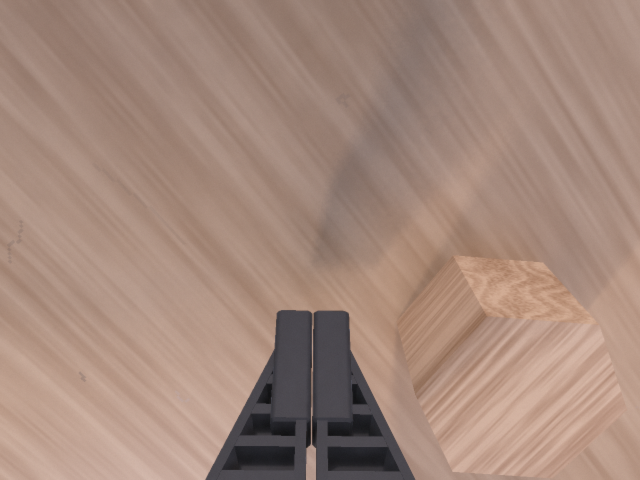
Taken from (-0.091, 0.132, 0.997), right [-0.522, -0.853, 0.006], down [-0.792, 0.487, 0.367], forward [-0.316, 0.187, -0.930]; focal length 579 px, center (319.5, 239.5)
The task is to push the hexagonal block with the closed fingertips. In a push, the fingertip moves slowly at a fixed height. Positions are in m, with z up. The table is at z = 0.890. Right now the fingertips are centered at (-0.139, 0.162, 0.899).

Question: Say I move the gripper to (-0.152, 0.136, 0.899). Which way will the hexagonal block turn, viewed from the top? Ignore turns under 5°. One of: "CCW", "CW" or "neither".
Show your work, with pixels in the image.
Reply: The push goes from (312, 326) to (465, 311).
In the image, it goes mostly right.
The center of mass is at (500, 361). Projected to the push's height, it's at (495, 351).
The push's line passes above the center of mass.
Pushing right, above the center of mass, turns it clockwise.
Answer: CW

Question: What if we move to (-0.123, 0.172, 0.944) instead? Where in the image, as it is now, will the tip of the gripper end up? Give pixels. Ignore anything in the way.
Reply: (167, 455)
